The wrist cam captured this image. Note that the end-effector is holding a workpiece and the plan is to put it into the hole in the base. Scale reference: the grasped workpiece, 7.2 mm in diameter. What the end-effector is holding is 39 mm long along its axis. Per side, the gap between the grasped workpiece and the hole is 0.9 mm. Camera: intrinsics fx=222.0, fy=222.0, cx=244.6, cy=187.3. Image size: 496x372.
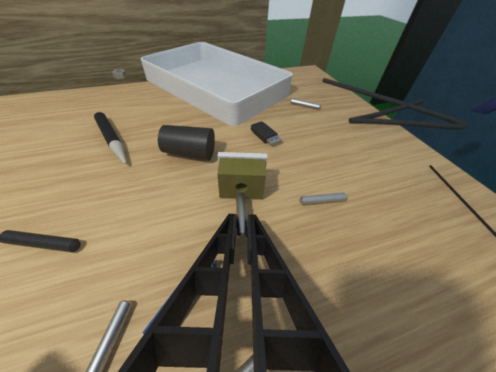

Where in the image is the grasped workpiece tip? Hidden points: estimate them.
(240, 195)

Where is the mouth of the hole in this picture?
(241, 187)

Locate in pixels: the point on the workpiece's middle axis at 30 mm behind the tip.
(241, 226)

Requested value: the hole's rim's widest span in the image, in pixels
11 px

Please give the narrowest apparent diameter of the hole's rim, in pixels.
8 px

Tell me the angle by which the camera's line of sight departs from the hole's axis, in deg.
48°

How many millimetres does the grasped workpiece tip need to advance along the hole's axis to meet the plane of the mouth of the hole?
4 mm

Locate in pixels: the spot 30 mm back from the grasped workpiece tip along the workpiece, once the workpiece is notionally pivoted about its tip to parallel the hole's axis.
(238, 228)

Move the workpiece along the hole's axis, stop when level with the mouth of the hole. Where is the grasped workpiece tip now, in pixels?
(240, 190)

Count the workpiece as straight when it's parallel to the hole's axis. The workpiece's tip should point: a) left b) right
b

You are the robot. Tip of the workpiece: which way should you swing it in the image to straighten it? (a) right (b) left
a

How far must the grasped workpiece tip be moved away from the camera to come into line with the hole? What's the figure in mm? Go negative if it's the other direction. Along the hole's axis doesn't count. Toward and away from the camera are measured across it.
-3

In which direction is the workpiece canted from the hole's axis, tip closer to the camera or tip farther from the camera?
farther

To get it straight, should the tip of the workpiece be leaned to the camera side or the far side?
Lean it 5° to the camera side.

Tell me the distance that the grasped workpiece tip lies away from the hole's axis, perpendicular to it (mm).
3 mm
